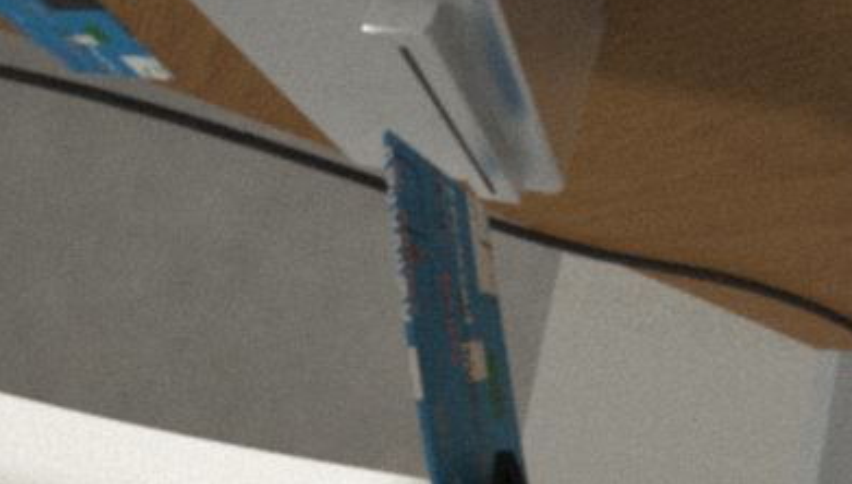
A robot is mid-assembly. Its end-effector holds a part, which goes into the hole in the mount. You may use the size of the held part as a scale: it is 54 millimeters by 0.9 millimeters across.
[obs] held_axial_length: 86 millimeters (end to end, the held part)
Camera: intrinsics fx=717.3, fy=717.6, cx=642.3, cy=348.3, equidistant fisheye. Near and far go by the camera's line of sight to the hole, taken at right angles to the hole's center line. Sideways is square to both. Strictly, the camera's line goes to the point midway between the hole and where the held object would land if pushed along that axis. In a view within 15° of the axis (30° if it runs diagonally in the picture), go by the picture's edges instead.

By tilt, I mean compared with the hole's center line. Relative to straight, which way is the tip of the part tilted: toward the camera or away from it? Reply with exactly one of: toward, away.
toward
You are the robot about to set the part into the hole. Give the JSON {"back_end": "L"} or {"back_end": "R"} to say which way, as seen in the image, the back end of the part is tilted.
{"back_end": "R"}
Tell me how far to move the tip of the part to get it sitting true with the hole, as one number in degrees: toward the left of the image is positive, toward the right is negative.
-22°
